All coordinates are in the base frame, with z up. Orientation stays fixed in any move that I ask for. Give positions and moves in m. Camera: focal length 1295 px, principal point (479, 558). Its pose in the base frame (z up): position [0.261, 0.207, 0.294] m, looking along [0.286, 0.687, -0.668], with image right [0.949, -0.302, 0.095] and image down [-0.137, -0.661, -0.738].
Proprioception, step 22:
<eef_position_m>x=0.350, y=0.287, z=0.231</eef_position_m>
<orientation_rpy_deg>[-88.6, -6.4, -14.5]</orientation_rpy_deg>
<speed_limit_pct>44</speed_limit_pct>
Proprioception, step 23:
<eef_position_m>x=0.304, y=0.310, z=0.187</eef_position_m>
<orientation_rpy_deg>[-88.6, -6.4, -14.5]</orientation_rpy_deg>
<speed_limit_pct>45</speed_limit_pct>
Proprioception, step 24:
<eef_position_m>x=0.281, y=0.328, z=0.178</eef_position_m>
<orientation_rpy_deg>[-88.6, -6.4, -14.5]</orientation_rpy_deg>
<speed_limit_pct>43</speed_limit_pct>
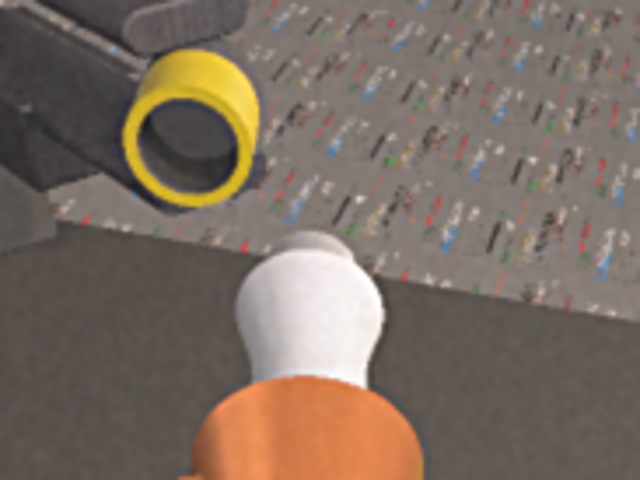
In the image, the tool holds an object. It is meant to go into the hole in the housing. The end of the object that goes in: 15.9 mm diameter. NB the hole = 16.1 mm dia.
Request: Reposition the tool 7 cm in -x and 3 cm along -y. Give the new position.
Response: x=0.211, y=0.298, z=0.178
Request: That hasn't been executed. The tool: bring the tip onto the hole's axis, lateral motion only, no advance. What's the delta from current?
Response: x=-0.019, y=0.005, z=0.020
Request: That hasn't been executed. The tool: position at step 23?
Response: x=0.304, y=0.310, z=0.187
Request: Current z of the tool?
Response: 0.178 m
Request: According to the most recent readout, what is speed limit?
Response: 43%
